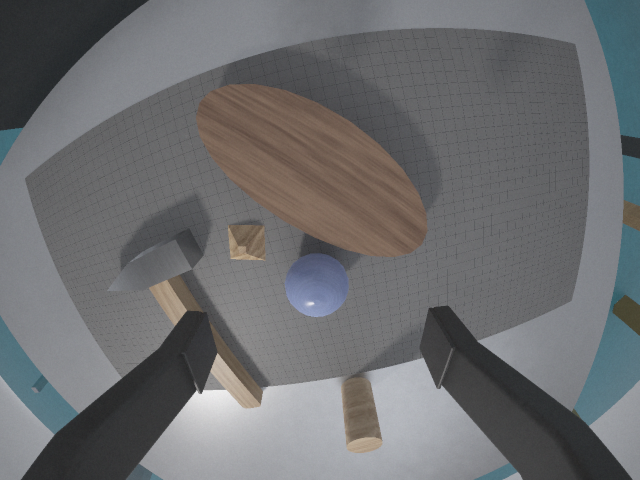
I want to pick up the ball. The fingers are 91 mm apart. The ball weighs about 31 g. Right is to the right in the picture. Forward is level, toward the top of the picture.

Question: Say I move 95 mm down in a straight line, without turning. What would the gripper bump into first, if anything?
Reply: The oval wooden block
